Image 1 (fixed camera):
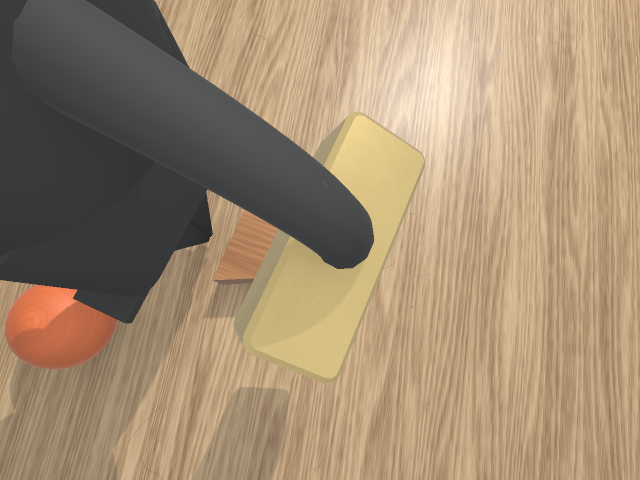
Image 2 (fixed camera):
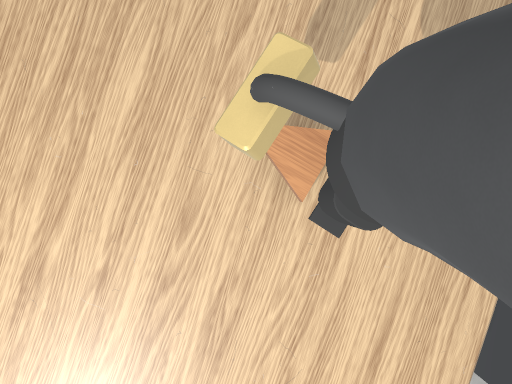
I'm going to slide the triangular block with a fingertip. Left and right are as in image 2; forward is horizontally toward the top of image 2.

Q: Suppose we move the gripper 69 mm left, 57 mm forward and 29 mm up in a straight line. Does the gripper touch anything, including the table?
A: Yes
